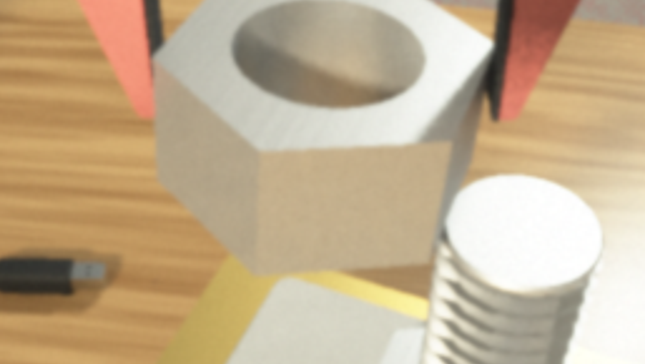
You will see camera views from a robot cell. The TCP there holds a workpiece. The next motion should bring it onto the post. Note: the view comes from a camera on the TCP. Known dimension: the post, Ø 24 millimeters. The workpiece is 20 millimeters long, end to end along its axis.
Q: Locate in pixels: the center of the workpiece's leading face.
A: x=318, y=171
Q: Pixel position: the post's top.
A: x=524, y=227
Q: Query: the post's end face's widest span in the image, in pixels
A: 155 px
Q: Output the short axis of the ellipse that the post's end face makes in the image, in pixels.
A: 105 px
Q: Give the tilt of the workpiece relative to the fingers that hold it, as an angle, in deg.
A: 4°
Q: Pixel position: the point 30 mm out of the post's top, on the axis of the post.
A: x=562, y=48
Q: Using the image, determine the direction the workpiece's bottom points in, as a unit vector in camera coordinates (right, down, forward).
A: [-0.08, 0.71, 0.70]
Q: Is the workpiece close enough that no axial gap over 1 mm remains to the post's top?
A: no
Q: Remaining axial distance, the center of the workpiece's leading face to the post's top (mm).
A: 3.9 mm
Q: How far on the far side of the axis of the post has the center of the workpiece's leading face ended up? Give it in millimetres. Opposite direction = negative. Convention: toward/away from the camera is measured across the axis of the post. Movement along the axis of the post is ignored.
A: 1.7
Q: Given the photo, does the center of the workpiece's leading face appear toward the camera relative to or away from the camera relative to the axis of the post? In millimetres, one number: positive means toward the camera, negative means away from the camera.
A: -1.7
